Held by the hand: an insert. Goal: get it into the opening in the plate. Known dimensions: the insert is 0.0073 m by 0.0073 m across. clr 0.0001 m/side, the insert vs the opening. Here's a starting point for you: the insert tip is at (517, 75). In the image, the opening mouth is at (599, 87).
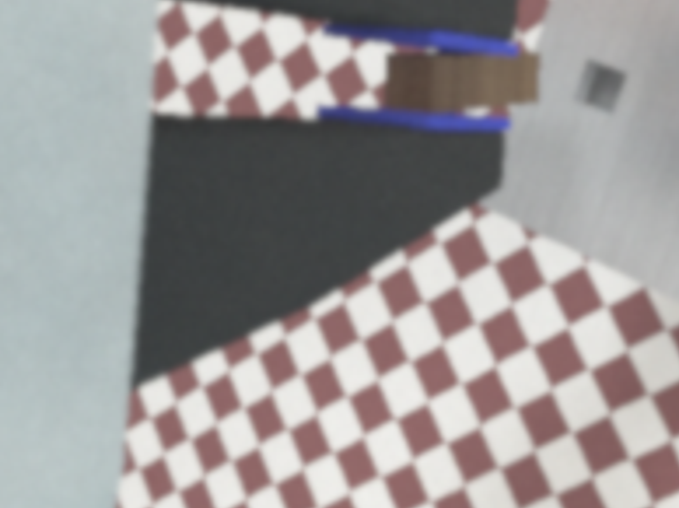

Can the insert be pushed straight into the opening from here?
Not yet. Tilt the insert's rear end 5 degrees up in the image, pivoting on its tip. Turn it 16 degrees clockwise, as seen from its rear end. Move the insert 1 mm towards the camera. Then push it straight in.
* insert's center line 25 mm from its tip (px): (421, 82)
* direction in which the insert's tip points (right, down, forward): [0.53, -0.08, 0.85]
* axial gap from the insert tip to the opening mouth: 26 mm
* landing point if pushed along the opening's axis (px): (593, 85)
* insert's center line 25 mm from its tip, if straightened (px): (426, 64)
